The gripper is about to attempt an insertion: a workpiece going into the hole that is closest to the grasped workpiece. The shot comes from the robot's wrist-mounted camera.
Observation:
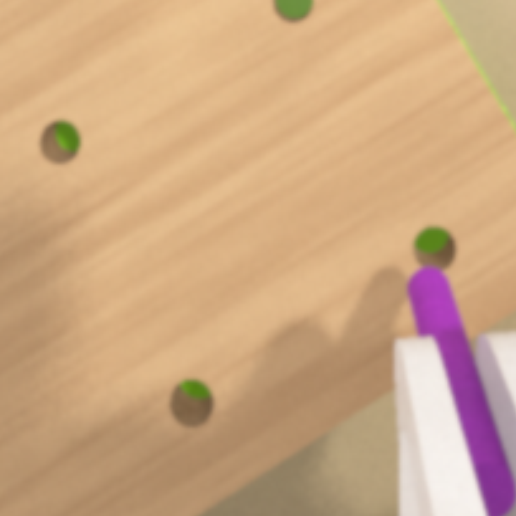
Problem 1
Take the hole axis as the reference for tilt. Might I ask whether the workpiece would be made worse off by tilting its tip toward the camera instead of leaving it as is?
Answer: Yes
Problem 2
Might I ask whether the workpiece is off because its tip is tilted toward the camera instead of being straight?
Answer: Yes
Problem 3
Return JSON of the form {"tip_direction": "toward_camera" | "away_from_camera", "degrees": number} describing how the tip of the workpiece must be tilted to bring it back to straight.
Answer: {"tip_direction": "away_from_camera", "degrees": 11}
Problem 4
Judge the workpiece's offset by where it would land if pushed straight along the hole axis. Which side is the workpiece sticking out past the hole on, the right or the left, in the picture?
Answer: left
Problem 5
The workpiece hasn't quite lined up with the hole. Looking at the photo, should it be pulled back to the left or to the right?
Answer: It should be pulled back to the right.
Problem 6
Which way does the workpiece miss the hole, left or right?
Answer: left
